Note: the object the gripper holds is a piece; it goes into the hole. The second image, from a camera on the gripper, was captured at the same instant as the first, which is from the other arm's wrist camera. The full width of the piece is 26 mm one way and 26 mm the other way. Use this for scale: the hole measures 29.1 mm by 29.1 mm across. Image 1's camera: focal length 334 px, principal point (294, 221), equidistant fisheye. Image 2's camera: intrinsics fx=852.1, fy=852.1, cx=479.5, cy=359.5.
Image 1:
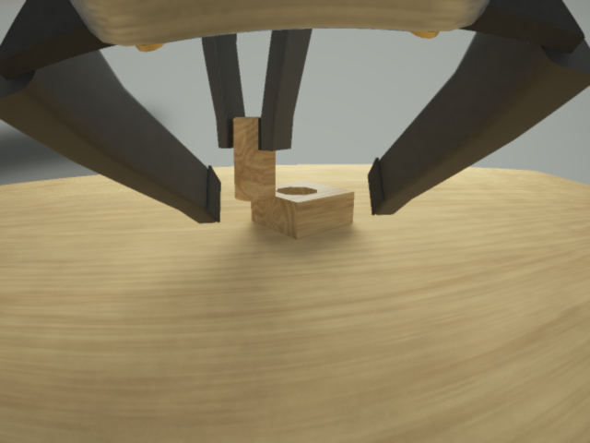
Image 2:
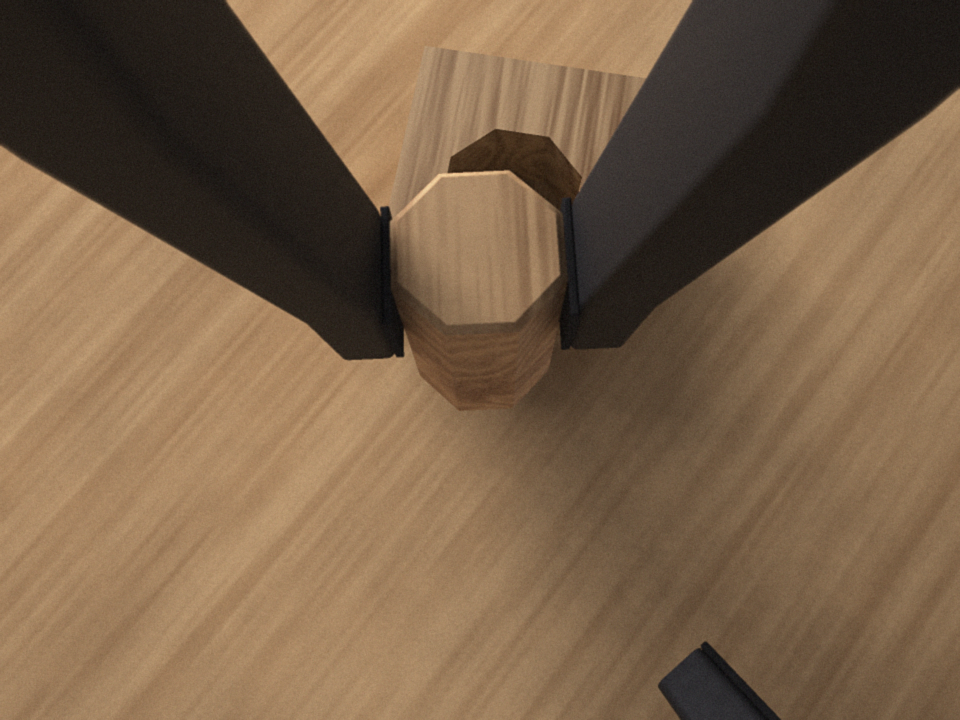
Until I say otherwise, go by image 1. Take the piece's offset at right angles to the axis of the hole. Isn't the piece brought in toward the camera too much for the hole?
Yes

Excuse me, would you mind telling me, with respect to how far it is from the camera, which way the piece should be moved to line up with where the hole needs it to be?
Farther from the camera

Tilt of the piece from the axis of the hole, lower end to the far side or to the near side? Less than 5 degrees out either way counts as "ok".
ok

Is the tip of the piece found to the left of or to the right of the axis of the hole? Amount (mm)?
28.6 mm left

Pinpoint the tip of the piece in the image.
(254, 197)

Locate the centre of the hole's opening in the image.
(296, 190)

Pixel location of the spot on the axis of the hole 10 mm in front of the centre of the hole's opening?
(296, 176)

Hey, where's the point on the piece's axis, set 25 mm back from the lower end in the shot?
(254, 159)

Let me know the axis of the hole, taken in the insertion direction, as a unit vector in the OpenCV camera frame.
[-0.01, 0.96, 0.29]

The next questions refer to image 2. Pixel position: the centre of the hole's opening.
(511, 191)

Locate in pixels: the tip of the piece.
(483, 349)

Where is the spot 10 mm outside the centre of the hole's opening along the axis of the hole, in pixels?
(512, 169)

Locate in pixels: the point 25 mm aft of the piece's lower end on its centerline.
(480, 308)

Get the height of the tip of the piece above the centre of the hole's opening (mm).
0.3

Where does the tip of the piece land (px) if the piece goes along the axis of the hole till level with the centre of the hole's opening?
(483, 349)

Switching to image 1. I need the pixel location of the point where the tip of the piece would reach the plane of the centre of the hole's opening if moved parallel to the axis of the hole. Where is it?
(254, 197)

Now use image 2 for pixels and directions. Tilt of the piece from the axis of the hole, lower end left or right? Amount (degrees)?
0 degrees

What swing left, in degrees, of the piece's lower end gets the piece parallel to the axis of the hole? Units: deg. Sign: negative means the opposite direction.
0
